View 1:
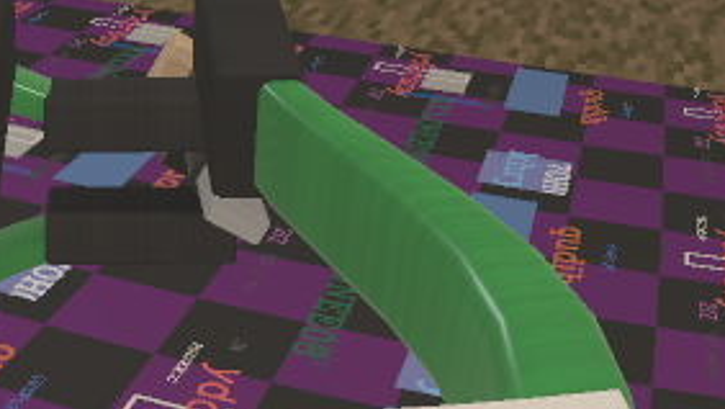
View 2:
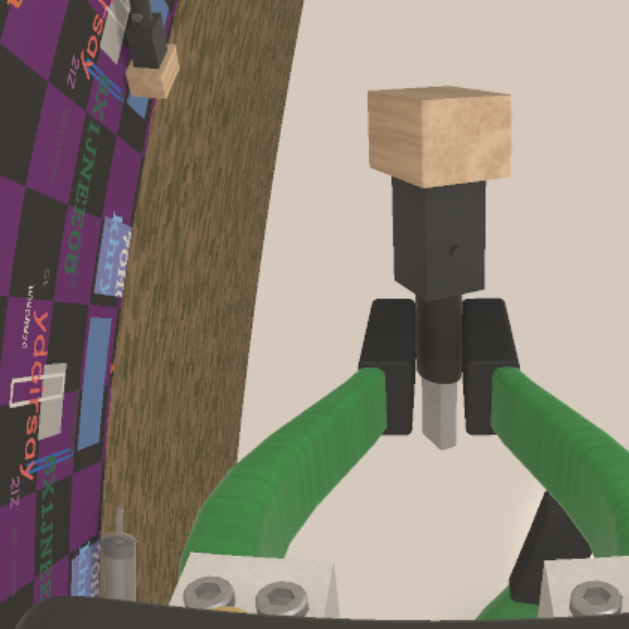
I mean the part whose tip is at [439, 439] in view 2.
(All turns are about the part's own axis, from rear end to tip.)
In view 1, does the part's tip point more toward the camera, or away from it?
toward

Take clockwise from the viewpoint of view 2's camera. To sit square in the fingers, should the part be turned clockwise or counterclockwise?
clockwise

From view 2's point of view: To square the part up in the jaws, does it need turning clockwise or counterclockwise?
clockwise

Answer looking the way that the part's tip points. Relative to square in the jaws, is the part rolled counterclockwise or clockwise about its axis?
counterclockwise

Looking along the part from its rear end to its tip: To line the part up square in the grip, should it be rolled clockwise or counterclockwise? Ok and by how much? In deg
30° clockwise
